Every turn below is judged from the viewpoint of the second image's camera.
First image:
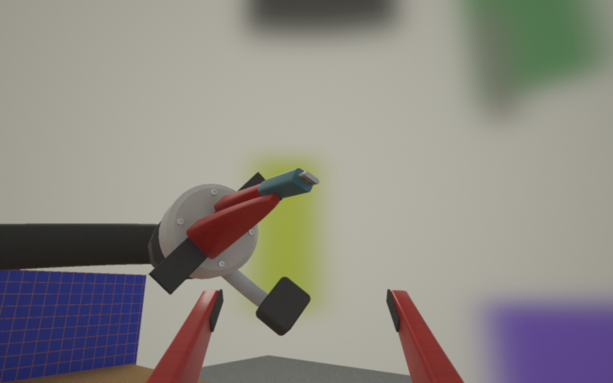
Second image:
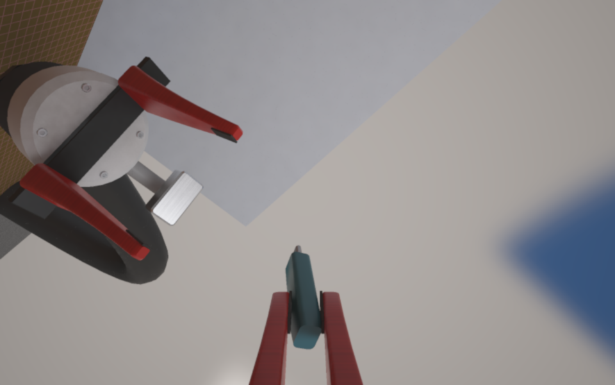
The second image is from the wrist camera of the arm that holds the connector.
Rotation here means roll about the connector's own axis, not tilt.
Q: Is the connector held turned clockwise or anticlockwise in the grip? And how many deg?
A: 18.9° clockwise

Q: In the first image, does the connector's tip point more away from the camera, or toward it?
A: Toward

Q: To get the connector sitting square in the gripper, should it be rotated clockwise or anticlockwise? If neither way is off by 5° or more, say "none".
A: Anticlockwise
